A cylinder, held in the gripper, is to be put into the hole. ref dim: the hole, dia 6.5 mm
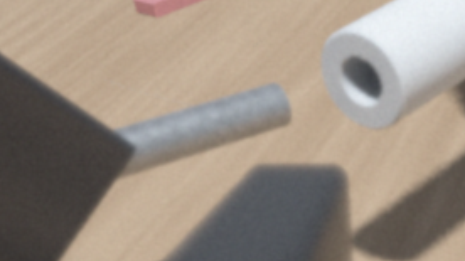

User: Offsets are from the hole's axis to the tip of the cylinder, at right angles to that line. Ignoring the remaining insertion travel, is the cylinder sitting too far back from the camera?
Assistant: Yes.
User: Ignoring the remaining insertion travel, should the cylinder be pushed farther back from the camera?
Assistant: No.
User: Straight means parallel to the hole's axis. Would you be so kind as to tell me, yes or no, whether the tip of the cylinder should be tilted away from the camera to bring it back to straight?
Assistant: Yes
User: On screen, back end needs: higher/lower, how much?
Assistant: Lower, 12°
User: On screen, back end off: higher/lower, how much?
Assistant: Higher, 12°
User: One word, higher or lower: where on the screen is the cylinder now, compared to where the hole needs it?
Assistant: higher
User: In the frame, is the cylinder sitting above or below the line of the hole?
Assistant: Above
